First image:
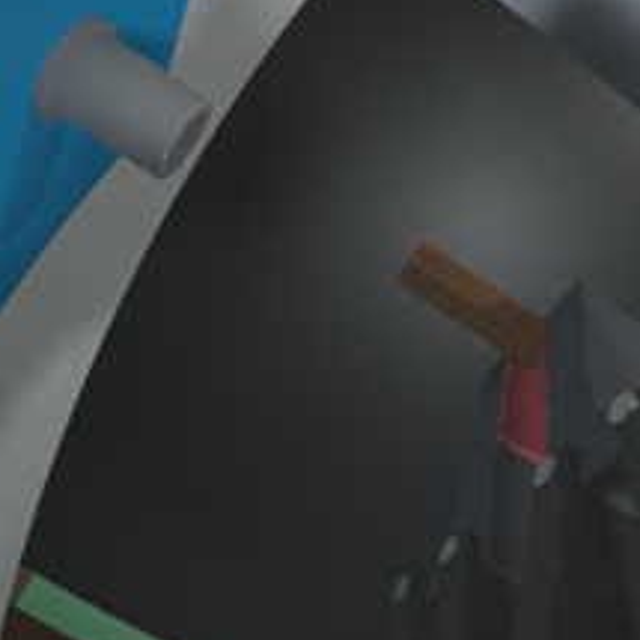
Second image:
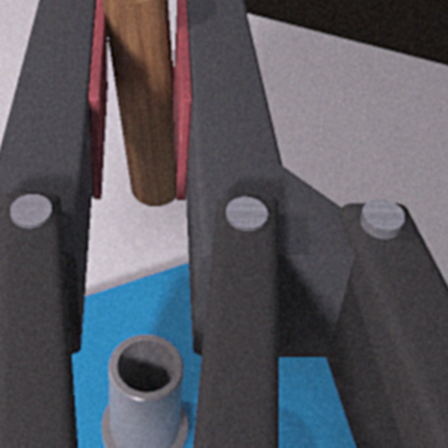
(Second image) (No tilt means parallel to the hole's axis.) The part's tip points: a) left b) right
b
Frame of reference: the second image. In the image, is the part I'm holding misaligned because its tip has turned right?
Yes
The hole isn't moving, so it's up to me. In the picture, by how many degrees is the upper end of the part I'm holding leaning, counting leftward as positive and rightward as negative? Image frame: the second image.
5°
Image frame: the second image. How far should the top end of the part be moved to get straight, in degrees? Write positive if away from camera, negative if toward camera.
+9°
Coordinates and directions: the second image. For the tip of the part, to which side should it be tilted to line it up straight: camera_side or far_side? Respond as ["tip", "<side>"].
["tip", "camera_side"]
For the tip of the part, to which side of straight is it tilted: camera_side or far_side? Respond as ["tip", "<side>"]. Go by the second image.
["tip", "far_side"]
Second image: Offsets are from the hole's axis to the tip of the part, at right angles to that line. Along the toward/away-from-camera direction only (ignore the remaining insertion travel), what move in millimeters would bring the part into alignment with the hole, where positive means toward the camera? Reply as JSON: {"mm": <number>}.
{"mm": 9.6}
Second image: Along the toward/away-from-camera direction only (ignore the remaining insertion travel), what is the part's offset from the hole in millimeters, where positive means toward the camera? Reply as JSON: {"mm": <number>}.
{"mm": -9.6}
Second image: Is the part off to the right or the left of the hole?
It's off to the right.
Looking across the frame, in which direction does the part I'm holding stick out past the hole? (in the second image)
To the right.
